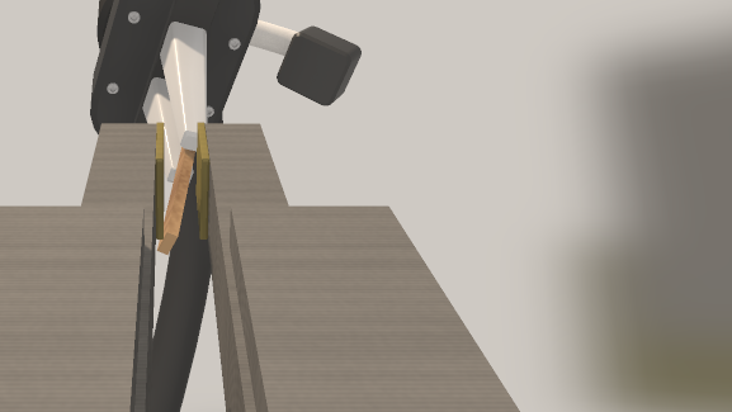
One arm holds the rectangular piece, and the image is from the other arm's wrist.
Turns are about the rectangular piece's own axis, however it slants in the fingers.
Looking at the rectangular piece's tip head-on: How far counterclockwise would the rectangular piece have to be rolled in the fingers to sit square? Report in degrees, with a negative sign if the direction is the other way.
5
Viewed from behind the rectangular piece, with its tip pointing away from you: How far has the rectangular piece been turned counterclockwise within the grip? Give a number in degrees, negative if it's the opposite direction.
5
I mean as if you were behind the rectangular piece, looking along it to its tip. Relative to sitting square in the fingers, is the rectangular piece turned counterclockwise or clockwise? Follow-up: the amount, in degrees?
counterclockwise, 5°
